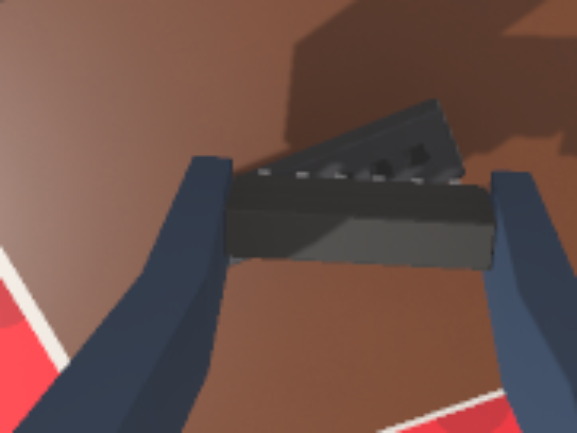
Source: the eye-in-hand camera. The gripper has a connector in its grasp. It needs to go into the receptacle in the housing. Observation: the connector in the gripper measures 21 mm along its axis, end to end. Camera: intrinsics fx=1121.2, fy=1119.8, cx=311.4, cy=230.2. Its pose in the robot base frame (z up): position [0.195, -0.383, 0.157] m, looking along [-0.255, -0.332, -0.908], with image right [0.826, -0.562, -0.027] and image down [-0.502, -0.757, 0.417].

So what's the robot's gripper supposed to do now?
Tilt the connector's tail end 2.2° further from the camera, pivoting on its leading end. Turn it 25.9° anticlockwise, as seen from its tail end. Move the connector 4.0 mm to the left and 1.8 mm further from the camera. Then slide it straight in.
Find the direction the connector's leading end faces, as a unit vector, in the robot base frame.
[-0.01, -0.04, -1.00]
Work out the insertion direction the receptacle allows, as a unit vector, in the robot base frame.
[0.00, 0.00, -1.00]
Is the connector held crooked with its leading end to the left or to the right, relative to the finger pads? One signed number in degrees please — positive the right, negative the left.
0.5
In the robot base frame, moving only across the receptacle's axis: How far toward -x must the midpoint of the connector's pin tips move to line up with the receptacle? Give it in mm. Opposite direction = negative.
4.3
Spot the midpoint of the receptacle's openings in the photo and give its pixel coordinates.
(328, 192)
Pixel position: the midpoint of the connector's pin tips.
(358, 180)
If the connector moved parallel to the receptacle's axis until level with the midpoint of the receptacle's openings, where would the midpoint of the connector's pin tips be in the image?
(358, 179)
